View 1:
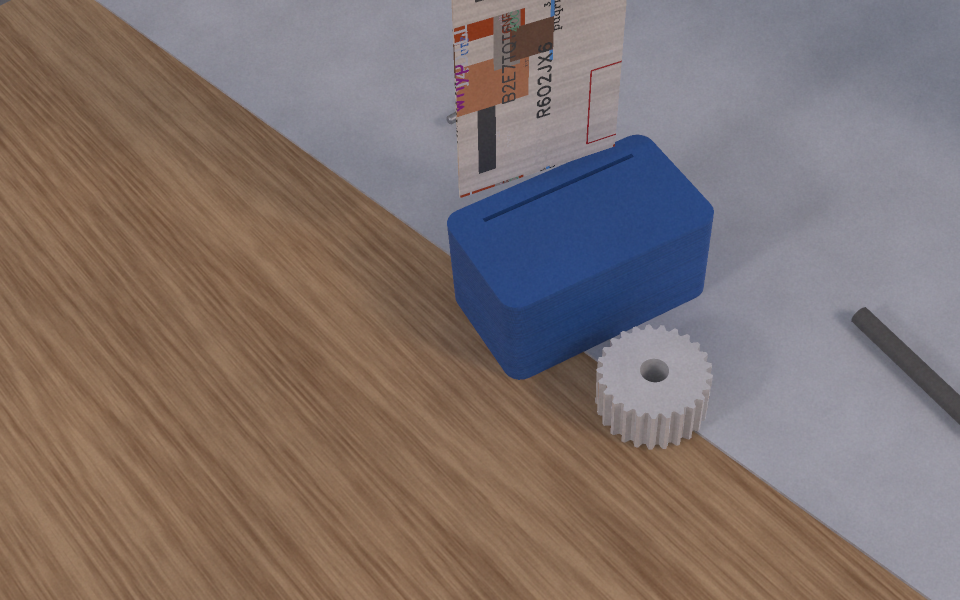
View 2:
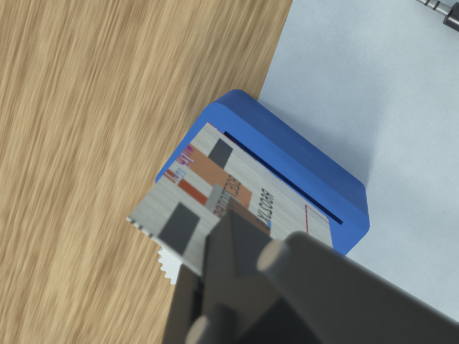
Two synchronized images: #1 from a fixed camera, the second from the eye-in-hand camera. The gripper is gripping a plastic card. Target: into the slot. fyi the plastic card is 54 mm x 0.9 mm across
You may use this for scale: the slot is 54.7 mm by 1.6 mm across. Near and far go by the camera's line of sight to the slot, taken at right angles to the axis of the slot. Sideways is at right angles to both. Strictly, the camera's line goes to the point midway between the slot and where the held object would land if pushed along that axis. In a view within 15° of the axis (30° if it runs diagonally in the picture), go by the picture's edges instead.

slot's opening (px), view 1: (559, 187)
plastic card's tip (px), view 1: (538, 171)
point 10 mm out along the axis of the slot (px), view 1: (559, 164)
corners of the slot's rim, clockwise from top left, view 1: (484, 217), (629, 154), (632, 157), (487, 221)
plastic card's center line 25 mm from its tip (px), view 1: (539, 106)
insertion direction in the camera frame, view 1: [0.05, 0.62, 0.78]
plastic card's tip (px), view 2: (268, 171)
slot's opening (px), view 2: (283, 178)
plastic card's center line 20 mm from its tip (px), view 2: (264, 190)
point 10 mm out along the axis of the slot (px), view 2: (280, 186)
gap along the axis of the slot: 9.3 mm
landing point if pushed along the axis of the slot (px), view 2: (271, 163)
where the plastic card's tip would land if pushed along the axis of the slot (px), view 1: (539, 191)
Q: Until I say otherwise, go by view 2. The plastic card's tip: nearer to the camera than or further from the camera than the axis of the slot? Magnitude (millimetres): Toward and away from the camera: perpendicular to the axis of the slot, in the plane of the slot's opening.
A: 3.3 mm nearer
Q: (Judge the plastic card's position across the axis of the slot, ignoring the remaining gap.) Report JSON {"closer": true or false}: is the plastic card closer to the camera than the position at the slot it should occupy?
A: {"closer": true}
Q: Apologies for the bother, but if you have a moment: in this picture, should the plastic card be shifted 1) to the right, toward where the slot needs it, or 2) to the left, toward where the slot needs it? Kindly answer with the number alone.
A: 1
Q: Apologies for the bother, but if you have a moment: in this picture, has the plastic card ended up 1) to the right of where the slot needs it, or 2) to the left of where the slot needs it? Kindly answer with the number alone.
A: 2
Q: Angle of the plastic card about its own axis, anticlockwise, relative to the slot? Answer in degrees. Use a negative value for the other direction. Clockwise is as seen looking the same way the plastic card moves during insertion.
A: -2
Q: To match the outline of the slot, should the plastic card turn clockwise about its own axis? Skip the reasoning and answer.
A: no
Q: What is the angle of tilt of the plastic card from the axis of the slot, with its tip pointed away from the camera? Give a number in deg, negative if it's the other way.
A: 2
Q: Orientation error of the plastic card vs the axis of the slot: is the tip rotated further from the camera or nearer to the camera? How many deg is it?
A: 2 degrees further
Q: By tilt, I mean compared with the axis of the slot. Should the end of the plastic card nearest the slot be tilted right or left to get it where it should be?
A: right
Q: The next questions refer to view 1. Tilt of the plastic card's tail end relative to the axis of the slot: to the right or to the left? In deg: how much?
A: 2 degrees right
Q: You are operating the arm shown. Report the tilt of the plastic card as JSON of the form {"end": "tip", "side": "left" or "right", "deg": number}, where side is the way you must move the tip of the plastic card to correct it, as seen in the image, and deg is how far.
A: {"end": "tip", "side": "right", "deg": 2}
